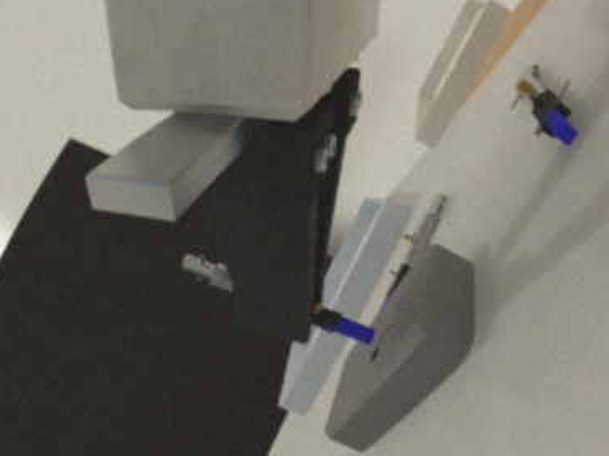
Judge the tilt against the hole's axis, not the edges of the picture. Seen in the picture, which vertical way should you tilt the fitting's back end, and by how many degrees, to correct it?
Up, 4°
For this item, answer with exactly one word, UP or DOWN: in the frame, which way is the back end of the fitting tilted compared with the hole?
DOWN
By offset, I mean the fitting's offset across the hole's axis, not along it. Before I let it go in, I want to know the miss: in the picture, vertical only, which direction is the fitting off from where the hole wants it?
Up
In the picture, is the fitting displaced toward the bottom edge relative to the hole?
No
